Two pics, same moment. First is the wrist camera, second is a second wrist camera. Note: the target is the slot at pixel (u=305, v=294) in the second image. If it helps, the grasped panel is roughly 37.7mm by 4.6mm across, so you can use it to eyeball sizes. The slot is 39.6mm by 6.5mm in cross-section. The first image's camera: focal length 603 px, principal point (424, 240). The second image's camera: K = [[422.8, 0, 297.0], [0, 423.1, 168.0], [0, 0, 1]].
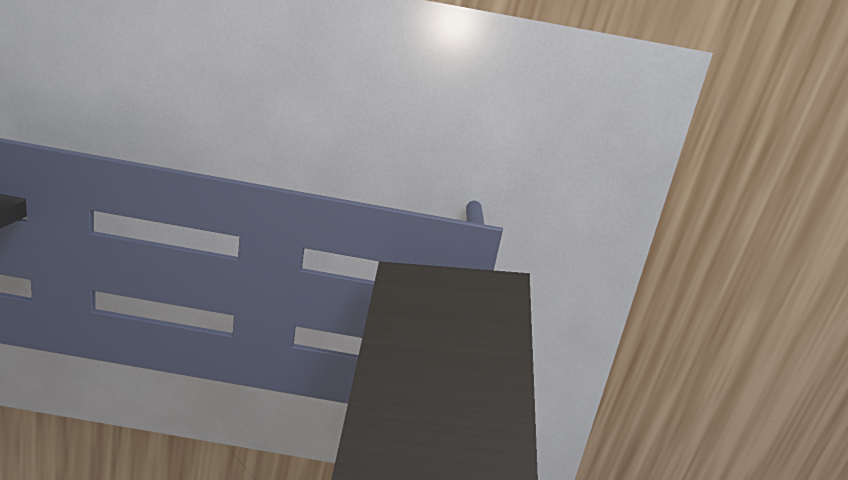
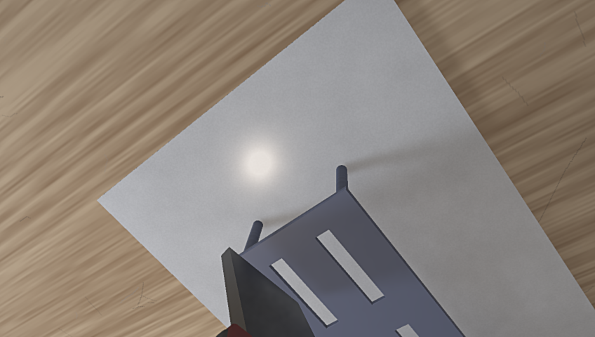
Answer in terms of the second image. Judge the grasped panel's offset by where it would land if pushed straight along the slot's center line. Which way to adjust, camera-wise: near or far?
Far.
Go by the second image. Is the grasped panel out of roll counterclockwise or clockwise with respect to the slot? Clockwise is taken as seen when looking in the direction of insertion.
counterclockwise
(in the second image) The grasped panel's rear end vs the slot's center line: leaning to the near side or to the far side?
near side
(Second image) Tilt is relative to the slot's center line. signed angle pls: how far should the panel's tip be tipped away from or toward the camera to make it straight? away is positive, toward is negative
-18°
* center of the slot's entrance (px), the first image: (375, 272)
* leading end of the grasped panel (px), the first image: (453, 273)
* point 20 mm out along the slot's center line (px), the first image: (364, 306)
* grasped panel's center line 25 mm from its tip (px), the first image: (446, 353)
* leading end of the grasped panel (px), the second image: (260, 279)
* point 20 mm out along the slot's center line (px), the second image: (301, 330)
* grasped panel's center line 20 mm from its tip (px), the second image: (268, 302)
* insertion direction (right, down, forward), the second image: [0.09, -0.40, 0.91]
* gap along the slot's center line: 6 mm
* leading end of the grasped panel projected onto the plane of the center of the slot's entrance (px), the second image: (263, 269)
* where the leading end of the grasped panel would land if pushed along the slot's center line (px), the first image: (453, 263)
